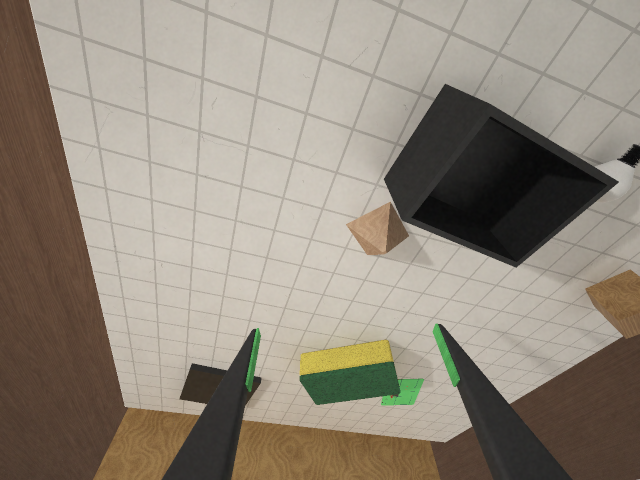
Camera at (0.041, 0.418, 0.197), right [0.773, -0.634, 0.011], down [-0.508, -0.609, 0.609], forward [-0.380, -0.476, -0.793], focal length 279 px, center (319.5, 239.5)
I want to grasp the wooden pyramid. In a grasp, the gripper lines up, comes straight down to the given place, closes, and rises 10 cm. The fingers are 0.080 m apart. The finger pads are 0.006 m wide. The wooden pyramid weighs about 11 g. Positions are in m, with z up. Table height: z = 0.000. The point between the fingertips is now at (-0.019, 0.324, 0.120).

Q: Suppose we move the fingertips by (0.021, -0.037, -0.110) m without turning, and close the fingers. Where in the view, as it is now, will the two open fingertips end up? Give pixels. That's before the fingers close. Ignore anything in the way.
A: (333, 224) and (432, 221)

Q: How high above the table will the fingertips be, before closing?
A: 0.011 m

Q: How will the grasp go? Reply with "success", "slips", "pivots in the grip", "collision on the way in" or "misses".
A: slips

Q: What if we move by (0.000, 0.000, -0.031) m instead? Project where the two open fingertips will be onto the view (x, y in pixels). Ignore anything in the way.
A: (269, 283) and (414, 279)

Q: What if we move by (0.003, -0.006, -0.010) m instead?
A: (276, 318) and (437, 314)
